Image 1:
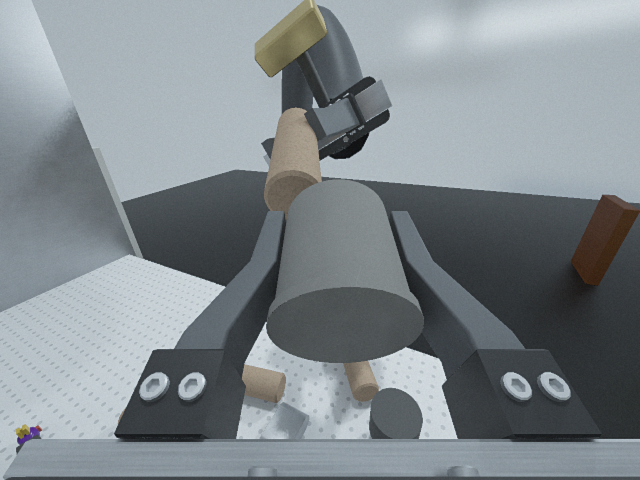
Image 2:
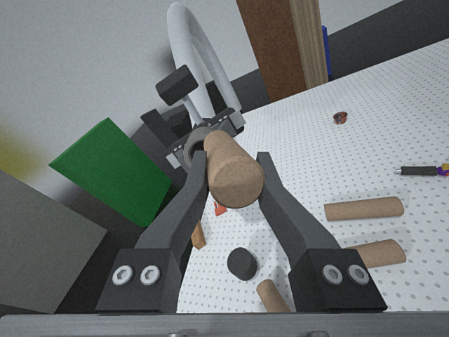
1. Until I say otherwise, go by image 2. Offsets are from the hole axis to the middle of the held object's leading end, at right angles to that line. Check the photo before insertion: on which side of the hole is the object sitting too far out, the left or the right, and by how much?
The right, 15 mm

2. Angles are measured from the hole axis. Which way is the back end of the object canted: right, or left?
It's canted right.

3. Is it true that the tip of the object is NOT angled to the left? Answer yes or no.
no

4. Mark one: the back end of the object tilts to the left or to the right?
right

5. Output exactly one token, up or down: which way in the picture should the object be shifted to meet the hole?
down

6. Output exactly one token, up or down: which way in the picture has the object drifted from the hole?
up

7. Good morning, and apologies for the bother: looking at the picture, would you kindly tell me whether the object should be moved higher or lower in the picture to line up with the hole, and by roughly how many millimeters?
Lower, by 13 mm
